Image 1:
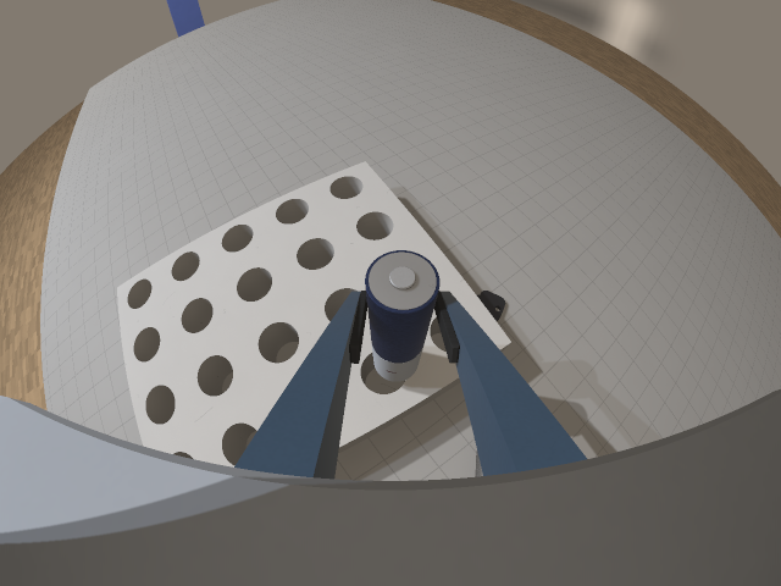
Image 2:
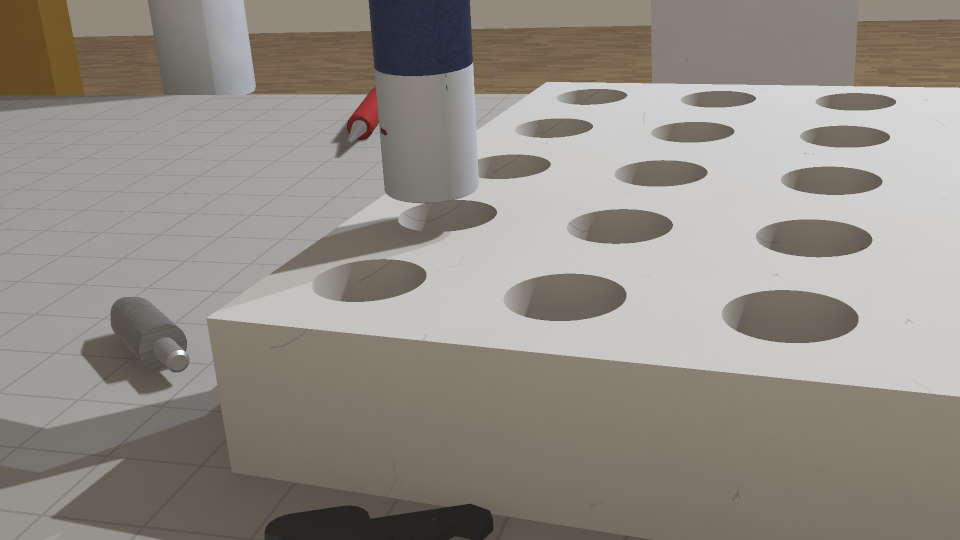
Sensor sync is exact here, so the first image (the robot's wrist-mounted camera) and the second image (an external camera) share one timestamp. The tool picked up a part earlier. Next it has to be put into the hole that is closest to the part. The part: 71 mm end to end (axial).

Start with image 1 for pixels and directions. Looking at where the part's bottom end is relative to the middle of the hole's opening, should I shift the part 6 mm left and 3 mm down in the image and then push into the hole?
Not yet. Swing the part's top 2° down in the image, pivoting on its tip. Then make that move, and slide it straight in.
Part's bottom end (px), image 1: (396, 360)
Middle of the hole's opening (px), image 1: (383, 371)
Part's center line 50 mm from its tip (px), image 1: (400, 312)
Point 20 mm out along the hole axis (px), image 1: (383, 360)
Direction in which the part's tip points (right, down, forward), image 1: [-0.01, 0.50, 0.86]
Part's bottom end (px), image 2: (432, 188)
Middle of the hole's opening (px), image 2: (447, 215)
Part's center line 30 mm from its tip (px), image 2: (422, 54)
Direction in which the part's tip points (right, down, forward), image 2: [0.05, 0.92, 0.39]
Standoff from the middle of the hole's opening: 9 mm
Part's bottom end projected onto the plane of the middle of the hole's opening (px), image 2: (435, 224)
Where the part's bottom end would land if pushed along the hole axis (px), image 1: (395, 365)
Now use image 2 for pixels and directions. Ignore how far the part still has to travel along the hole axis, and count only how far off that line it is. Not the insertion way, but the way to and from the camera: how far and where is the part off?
6 mm too close to the camera
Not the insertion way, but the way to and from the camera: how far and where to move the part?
6 mm farther from the camera
